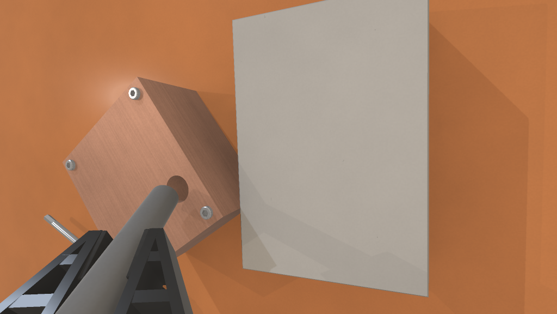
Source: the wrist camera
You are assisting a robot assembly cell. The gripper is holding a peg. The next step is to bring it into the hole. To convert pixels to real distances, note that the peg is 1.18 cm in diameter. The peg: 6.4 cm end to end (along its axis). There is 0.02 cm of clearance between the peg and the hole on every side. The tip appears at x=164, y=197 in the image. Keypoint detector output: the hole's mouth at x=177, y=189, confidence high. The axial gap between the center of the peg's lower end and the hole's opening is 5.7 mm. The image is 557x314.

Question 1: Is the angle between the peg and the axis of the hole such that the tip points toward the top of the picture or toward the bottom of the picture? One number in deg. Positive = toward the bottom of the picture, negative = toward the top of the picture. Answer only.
-24.4
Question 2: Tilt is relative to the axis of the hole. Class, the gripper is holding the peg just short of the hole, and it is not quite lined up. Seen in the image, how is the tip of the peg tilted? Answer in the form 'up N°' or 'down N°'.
up 24.4°
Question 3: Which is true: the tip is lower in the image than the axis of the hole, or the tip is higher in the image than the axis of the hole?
lower
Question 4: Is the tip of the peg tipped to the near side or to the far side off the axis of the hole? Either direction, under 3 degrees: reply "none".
far side
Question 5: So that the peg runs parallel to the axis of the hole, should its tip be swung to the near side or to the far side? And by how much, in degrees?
near side, 16.3 degrees
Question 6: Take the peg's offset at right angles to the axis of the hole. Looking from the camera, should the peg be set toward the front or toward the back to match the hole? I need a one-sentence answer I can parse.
It should be set toward the front.
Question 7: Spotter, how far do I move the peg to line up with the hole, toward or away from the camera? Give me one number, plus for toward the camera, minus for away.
+2 mm
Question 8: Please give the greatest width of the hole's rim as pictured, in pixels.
28 px
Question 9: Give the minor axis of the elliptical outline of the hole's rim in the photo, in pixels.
22 px
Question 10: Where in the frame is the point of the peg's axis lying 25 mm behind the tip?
x=138, y=235
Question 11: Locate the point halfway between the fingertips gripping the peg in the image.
x=134, y=241
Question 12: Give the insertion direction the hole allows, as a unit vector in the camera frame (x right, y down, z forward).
[0.36, -0.07, 0.93]
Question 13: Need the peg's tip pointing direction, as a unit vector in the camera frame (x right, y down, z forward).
[-0.02, -0.40, 0.92]
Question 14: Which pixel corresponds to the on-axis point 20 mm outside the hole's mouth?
x=140, y=198
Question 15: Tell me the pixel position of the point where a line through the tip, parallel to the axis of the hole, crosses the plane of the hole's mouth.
x=174, y=194
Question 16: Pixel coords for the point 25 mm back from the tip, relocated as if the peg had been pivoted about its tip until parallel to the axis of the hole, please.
x=110, y=212
